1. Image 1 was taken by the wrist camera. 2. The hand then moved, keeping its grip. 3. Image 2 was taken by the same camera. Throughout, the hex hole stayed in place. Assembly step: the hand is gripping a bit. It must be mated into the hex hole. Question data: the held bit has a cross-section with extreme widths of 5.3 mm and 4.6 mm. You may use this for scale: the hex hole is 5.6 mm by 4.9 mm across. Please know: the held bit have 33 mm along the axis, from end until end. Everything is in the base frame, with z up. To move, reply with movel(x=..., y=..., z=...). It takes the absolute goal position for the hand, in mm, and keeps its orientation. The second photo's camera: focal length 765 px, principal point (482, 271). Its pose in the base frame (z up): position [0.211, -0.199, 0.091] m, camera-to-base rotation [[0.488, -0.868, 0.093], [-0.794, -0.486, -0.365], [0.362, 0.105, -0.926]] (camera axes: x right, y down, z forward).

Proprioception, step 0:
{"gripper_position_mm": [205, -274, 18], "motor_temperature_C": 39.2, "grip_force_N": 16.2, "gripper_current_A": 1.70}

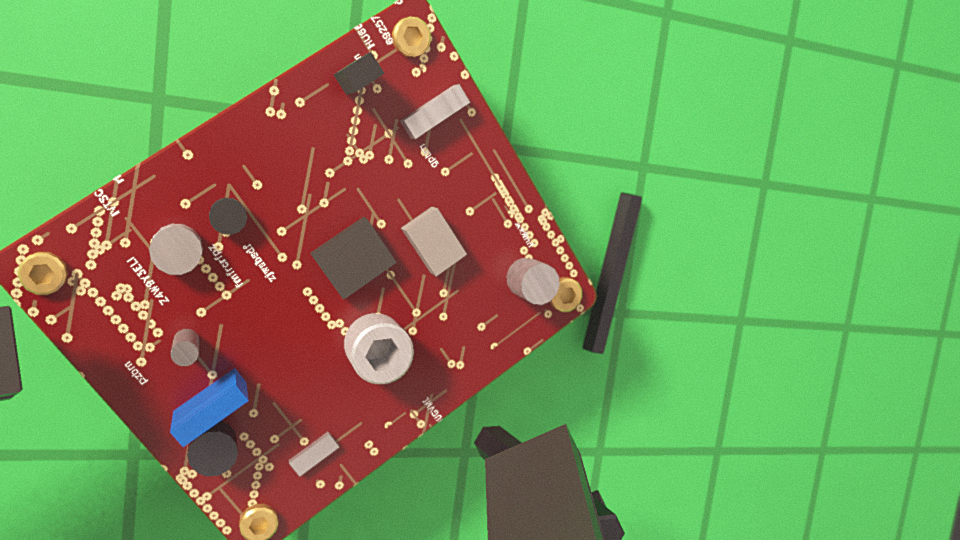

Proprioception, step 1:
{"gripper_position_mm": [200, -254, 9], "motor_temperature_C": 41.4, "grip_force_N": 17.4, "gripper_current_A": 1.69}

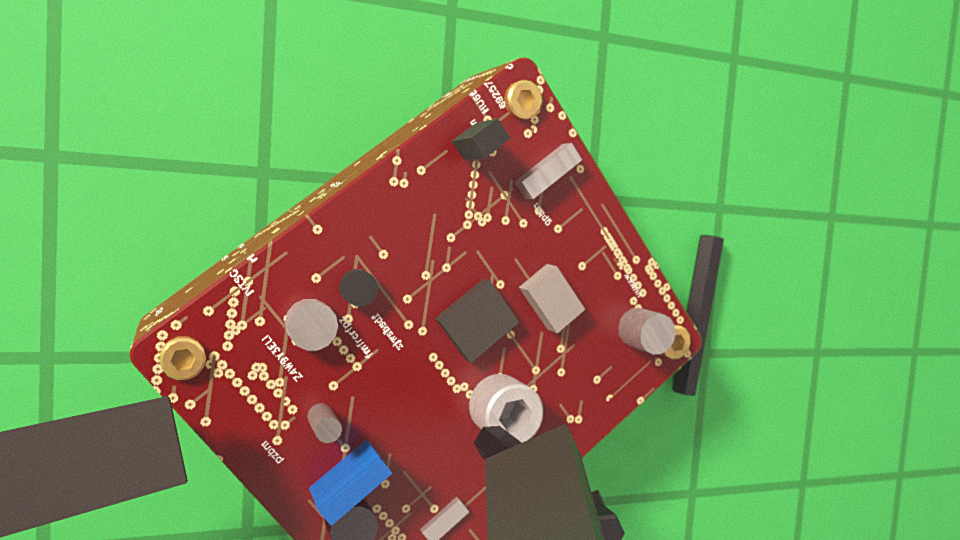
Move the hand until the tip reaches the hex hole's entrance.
movel(x=205, y=-257, z=7)
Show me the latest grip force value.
17.4 N
